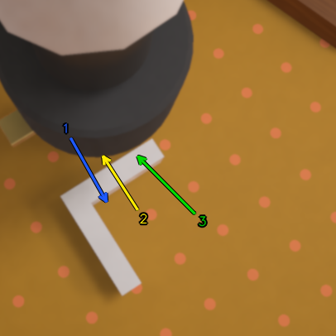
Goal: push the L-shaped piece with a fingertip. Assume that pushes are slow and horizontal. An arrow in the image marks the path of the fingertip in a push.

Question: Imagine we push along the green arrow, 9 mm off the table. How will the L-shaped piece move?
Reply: It slides, and turns counterclockwise by about 25° (seen from above).
